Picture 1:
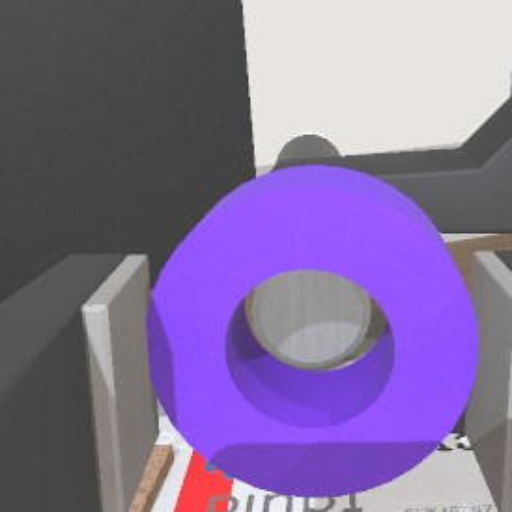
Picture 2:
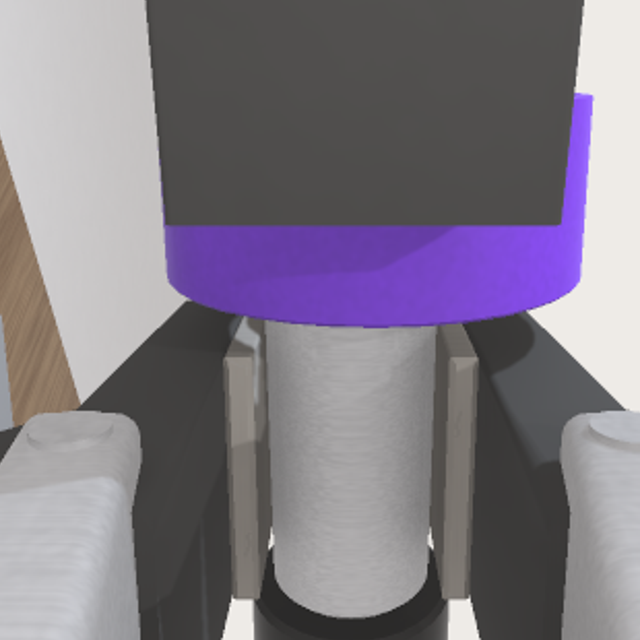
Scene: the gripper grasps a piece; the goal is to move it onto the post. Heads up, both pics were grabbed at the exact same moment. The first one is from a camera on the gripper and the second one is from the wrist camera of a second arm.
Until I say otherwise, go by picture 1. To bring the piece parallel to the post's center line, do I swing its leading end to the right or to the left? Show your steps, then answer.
Leading end at (316,305)
10 mm back along its center line: (311,332)
If it were straight, that would be at (317,332)
The difference has a component of 5.2 px to the left
At about 8.35 px/mm, that's 5.2 / 8.35 = 0.6 mm
Its rear end leans asin(0.6 / 10) = 3° that way, so its leading end points to the right
Answer: left

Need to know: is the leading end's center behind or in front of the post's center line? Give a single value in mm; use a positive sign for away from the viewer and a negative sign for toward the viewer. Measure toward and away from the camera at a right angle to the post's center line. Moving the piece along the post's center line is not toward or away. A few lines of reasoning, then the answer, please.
Picture 1: leading end at (316,305), post at (311,315)
Picture 2: leading end at (372,267), post at (350,280)
Let g be the gap along the axis, d the offset away from picture 1's camera, and s the offset to the right in picture 1
s ≈ 0.7 mm
In picture 1 it looks -1.3 mm out along the axis: 0.34 g + 0.94 d - 0.01 s = -1.3
In picture 2 it looks 1.3 mm out along the axis: 0.95 g - 0.31 s = 1.3
Solving: g = 1.6 mm, d = -2.0 mm
Answer: -2.0
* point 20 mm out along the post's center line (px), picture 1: (311,377)
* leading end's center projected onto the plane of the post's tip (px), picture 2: (372,283)
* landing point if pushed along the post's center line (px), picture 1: (316,301)
